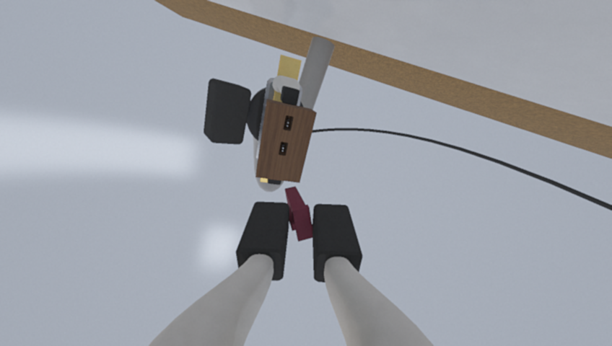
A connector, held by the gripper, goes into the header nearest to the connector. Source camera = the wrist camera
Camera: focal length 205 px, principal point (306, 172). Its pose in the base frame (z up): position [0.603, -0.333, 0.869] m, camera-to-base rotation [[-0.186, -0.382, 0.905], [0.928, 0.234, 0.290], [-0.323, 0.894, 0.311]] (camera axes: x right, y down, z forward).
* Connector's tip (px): (292, 197)
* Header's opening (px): (283, 148)
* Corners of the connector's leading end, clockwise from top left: (284, 188), (295, 185), (299, 206), (288, 208)
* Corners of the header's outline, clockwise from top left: (280, 141), (288, 142), (285, 156), (278, 154)
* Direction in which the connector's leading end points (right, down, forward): [-0.23, -0.27, 0.93]
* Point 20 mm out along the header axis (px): (285, 159)
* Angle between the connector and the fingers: 17.5 degrees
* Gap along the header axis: 66.4 mm
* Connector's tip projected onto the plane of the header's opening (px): (280, 147)

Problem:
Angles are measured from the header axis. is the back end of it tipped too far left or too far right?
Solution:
right

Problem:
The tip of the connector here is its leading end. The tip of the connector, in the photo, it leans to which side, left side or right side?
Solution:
left

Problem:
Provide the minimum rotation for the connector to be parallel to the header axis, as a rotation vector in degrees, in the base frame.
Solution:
[0, 9, 0]

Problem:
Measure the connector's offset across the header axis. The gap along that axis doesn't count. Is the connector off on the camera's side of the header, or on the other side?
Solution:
the camera's side

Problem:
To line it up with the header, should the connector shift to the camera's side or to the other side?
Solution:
the other side

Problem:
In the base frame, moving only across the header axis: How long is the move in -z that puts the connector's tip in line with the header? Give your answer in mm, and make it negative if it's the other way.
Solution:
-0.8

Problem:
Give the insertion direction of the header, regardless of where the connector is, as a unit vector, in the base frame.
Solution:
[1.00, 0.00, -0.04]

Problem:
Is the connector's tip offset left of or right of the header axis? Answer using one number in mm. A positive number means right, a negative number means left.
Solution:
-1.3

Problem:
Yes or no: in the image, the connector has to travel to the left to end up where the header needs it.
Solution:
No

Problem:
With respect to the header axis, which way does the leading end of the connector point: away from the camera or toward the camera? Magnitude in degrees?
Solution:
7.7 degrees away

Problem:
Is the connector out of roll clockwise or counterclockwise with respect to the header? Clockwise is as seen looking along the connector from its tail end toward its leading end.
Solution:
Counterclockwise

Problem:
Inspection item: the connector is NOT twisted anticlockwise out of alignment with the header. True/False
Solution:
False

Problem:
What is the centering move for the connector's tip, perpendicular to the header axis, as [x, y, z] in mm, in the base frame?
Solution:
[0.0, 1.9, 0.8]

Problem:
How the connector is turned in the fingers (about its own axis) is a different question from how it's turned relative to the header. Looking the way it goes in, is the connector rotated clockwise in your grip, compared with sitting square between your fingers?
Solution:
No

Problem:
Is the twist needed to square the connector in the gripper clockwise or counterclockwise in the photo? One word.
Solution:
clockwise
